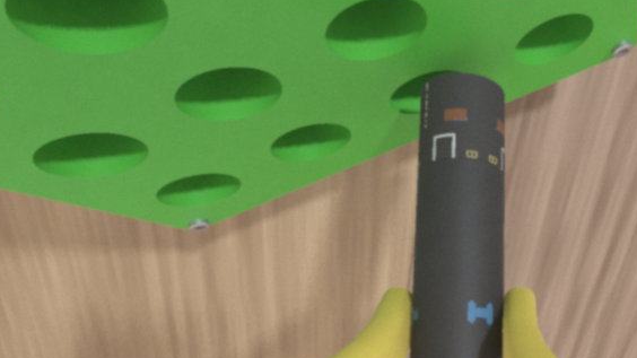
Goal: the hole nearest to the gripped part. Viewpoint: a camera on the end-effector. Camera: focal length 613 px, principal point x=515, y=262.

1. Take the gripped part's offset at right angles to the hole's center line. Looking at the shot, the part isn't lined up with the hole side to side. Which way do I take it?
Left
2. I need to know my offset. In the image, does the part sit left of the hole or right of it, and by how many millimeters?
Right of it, 8.1 mm
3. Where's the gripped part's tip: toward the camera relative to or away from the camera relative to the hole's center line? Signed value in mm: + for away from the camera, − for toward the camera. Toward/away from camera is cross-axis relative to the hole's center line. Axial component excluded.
-6.5
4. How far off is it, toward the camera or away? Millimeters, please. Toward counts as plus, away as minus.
+6.5 mm
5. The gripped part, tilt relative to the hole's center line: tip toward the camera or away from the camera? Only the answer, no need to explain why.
Away
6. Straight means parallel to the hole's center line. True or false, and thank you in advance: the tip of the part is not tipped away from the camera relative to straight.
False
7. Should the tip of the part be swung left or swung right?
It should be swung left.
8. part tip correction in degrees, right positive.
-19
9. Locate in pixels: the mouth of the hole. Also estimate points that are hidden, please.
x=429, y=93
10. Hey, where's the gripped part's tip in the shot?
x=463, y=94
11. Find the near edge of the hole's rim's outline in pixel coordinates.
x=421, y=74
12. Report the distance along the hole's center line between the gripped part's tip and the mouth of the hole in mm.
6.3 mm
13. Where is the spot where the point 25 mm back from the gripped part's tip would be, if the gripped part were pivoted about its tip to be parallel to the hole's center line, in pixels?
x=495, y=185
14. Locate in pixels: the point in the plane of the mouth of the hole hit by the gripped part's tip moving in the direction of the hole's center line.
x=455, y=71
